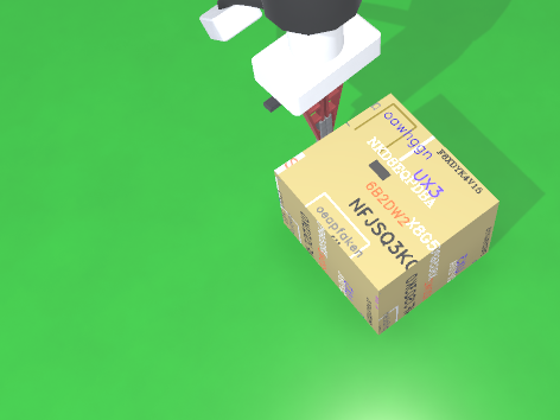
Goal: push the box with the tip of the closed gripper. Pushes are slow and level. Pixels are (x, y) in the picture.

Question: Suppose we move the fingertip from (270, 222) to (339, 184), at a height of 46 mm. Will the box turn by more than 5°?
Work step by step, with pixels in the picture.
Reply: In the picture, it goes mostly right.
The center of mass is at (384, 212).
The push's line passes above the center of mass.
Pushing right, above the center of mass, turns it clockwise.
Answer: Yes
